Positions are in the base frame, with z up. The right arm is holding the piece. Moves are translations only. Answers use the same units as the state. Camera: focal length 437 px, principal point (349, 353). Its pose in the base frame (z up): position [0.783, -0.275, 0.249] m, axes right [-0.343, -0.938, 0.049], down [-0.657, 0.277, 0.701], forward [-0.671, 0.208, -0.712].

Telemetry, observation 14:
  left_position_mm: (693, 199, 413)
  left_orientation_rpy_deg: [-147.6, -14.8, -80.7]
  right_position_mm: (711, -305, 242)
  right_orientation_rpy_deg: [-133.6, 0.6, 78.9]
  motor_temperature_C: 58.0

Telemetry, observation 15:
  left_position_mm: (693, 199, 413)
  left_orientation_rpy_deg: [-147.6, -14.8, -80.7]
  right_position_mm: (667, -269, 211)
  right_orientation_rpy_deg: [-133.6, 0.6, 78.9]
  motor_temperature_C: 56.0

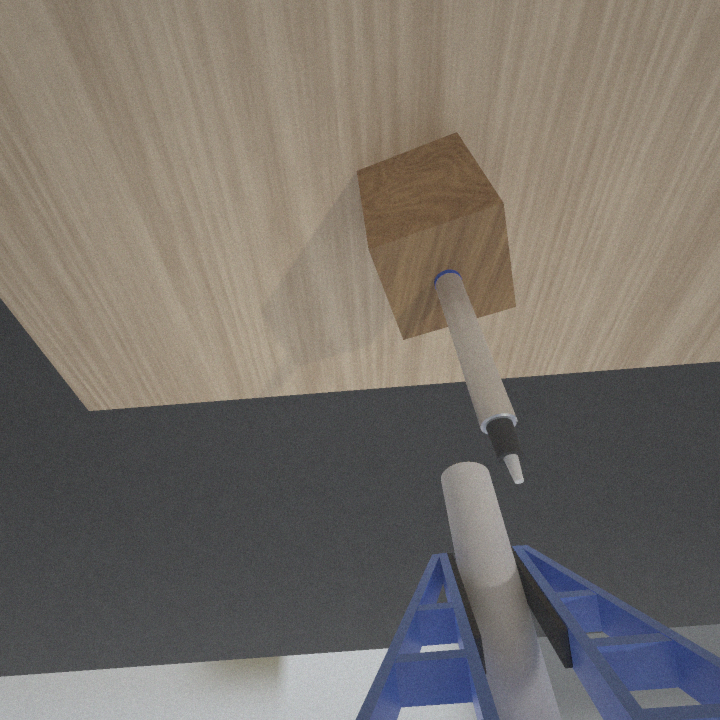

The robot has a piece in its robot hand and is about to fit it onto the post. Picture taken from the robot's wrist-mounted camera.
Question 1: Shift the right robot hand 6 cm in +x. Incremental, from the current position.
(60, 0, 0)
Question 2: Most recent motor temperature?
56.0 C
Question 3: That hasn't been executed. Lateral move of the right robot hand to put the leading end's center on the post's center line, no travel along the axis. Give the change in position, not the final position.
(-16, -14, 0)
